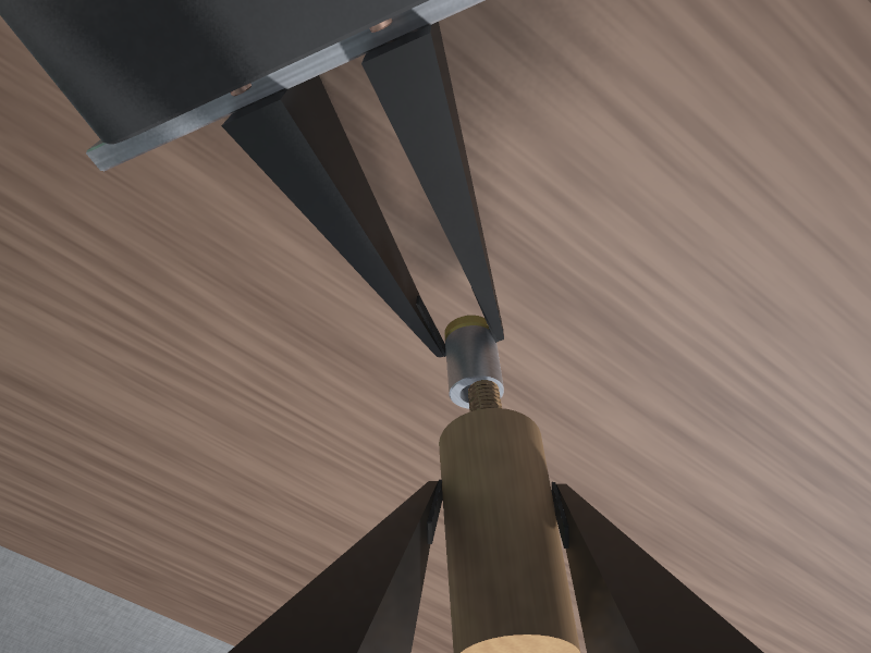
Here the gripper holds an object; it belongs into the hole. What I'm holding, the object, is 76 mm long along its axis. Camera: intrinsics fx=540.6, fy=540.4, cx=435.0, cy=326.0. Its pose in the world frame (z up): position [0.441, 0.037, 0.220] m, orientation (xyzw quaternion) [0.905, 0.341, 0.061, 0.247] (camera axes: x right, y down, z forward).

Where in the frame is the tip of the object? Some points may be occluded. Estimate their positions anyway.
(483, 390)

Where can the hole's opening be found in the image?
(476, 393)

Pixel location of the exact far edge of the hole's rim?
(478, 403)

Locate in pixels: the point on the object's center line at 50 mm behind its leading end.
(502, 539)

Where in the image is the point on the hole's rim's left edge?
(459, 395)

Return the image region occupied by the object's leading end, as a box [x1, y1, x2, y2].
[468, 379, 498, 401]

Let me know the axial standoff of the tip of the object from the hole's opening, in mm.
4 mm

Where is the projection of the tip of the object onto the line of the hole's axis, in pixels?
(477, 403)

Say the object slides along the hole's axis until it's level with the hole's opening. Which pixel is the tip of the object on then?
(482, 381)

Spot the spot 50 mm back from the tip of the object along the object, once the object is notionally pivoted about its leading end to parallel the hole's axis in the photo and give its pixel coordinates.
(504, 554)

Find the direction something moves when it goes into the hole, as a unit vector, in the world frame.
[-0.27, 0.16, -0.95]

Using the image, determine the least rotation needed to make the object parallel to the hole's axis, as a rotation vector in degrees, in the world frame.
[6, 7, 0]

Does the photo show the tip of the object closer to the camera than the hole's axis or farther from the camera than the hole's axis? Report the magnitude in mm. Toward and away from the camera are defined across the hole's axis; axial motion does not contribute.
closer, 6 mm

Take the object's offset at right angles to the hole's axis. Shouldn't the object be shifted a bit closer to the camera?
No

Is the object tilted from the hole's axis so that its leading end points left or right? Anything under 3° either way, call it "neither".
neither

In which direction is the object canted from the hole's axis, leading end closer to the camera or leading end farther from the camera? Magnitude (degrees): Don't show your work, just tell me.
farther, 9°

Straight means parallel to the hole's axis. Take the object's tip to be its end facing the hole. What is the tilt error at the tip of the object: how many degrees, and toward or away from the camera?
9° away from the camera

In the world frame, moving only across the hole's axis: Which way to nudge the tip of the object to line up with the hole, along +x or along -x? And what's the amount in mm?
+x, 3 mm

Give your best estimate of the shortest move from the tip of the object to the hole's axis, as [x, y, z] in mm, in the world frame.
[3.0, -5.8, -1.9]

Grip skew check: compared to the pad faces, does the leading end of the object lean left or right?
left

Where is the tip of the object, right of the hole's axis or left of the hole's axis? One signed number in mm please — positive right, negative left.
2
